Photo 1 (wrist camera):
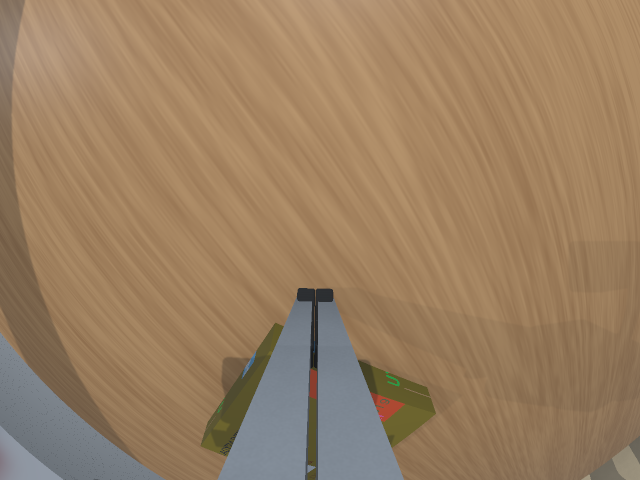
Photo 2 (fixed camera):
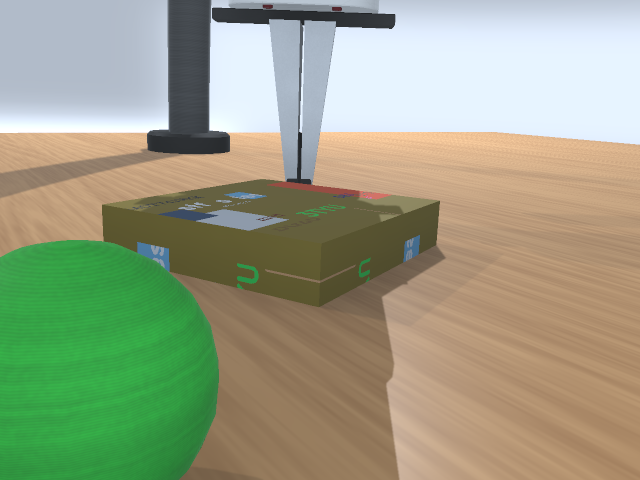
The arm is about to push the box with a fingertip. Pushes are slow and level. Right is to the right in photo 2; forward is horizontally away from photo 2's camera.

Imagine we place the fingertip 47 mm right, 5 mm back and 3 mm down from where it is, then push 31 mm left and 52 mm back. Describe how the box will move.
It slides along with almost no turn.
